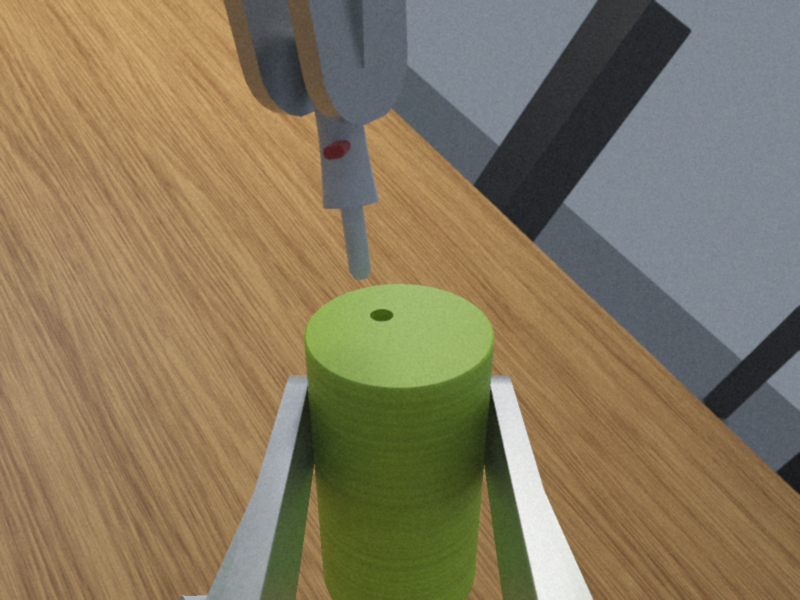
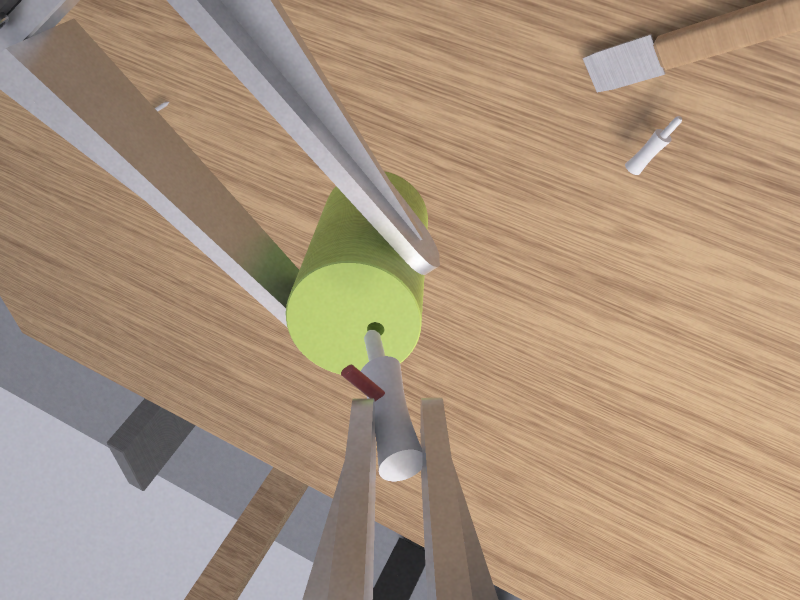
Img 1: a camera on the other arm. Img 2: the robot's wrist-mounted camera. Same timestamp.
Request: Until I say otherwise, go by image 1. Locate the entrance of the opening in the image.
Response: (381, 315)
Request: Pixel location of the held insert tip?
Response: (361, 278)
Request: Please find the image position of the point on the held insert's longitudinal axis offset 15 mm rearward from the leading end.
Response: (348, 187)
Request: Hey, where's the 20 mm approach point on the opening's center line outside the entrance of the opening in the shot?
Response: (380, 210)
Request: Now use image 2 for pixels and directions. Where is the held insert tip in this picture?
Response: (371, 333)
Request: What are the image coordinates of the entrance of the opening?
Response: (375, 329)
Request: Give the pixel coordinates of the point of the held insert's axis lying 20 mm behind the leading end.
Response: (386, 397)
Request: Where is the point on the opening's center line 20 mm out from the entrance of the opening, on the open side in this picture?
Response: (367, 380)
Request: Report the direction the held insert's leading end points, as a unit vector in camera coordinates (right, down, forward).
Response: [-0.18, -0.59, 0.79]
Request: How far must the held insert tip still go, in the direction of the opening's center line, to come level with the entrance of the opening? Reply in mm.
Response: 9.7 mm
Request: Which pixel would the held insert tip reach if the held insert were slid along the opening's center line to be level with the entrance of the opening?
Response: (375, 311)
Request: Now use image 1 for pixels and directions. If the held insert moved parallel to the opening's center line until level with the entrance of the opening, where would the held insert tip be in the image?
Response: (362, 327)
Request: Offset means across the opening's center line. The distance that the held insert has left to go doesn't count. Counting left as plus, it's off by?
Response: 3.3 mm
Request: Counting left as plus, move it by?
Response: -3.3 mm
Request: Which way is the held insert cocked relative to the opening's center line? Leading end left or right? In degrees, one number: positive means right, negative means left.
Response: 6
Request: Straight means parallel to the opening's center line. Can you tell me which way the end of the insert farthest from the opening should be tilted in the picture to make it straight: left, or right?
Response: Right
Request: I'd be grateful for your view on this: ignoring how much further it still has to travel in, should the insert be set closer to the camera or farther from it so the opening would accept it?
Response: farther
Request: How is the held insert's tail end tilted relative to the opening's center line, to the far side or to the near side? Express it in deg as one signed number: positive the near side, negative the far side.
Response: -14
